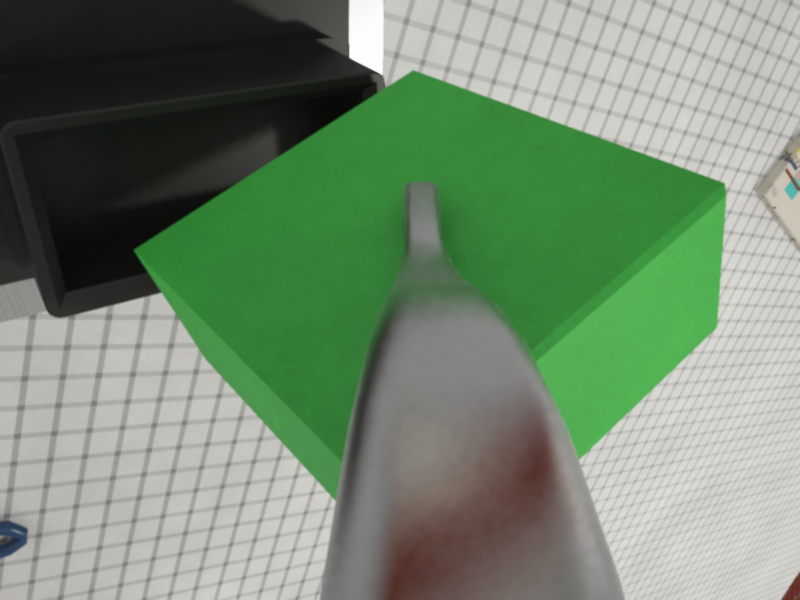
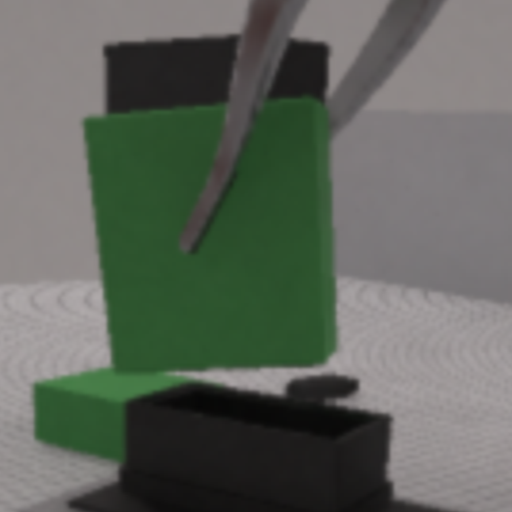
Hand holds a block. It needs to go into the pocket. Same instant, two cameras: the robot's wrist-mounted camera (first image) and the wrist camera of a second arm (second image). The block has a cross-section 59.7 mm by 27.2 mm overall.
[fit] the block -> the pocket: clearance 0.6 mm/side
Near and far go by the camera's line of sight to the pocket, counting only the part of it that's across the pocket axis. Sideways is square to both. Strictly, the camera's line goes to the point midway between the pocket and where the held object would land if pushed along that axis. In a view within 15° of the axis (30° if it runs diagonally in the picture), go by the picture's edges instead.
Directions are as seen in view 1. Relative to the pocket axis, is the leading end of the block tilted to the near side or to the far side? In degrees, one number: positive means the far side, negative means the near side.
-4
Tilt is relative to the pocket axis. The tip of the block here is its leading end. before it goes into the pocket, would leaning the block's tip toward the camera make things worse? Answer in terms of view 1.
yes
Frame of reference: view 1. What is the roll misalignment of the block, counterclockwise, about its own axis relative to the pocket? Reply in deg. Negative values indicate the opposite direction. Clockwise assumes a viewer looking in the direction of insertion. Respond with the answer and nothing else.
20
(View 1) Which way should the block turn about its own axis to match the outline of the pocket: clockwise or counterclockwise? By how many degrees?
20 degrees clockwise
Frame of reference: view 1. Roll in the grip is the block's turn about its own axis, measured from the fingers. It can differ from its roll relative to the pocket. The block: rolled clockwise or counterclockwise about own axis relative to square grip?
Counterclockwise
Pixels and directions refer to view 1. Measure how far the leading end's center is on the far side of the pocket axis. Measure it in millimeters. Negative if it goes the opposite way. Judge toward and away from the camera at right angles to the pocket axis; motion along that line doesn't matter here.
9.1
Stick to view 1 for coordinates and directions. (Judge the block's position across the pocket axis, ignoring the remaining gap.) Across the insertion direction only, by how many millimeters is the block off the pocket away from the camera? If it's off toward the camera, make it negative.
+9.1 mm
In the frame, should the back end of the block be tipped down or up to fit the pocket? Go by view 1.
down
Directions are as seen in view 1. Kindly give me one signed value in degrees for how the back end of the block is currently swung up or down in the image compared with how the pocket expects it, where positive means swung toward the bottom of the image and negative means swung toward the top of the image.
-6°
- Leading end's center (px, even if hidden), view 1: [306, 212]
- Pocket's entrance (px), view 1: [224, 191]
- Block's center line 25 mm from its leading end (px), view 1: [388, 266]
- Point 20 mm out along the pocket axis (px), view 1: [266, 235]
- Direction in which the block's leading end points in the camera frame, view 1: [-0.61, -0.43, 0.66]
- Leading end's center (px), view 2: [228, 363]
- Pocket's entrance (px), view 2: [257, 407]
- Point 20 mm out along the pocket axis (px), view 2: [260, 336]
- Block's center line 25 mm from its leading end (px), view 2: [221, 271]
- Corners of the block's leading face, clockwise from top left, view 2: [117, 374], [144, 360], [334, 352], [323, 366]
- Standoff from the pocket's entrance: 10.6 mm
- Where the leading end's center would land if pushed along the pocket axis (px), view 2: [227, 399]
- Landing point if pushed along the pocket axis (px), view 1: [283, 191]
